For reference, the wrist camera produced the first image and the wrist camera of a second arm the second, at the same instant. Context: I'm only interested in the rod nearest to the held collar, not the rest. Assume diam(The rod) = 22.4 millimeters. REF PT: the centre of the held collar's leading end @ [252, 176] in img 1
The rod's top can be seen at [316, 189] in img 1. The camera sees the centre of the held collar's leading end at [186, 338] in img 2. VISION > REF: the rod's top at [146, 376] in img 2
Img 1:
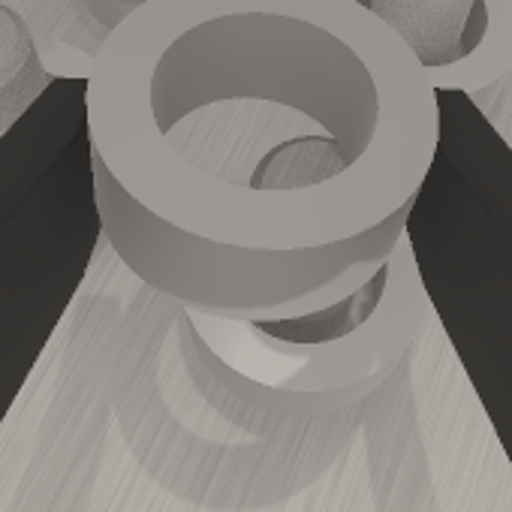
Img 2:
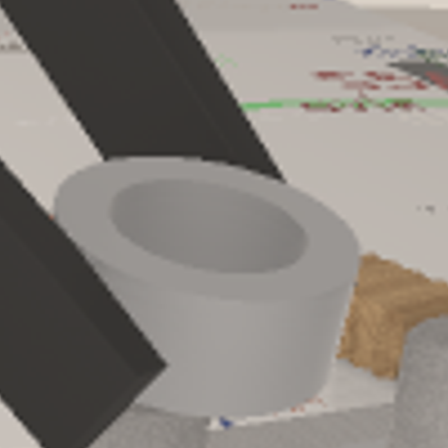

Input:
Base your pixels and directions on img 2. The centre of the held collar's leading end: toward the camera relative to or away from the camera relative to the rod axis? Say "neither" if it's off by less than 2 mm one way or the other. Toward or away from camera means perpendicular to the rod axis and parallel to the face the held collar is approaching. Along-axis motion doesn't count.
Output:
Away
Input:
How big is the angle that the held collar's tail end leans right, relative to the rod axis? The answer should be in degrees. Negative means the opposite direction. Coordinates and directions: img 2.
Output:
4.0
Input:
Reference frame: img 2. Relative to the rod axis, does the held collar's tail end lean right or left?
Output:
Right
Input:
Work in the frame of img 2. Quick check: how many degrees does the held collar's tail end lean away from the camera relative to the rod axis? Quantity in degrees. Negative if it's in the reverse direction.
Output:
-8.0
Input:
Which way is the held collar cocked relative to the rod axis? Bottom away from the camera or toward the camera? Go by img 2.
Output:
Away
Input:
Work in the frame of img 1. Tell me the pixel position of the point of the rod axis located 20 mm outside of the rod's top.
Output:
[326, 128]
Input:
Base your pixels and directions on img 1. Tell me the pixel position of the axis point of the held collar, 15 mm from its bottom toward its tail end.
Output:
[261, 118]
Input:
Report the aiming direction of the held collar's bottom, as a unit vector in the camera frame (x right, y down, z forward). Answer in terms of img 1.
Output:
[-0.11, 0.64, 0.76]
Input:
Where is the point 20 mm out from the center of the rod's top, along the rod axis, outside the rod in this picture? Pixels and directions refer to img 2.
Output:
[159, 258]
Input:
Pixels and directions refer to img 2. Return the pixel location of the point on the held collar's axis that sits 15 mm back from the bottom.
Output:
[202, 257]
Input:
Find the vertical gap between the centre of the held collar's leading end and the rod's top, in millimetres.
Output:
4.0
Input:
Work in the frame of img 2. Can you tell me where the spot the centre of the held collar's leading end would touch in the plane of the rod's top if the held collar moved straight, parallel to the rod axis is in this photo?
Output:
[183, 360]
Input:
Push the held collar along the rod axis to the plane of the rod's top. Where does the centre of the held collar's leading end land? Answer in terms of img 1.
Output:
[252, 186]
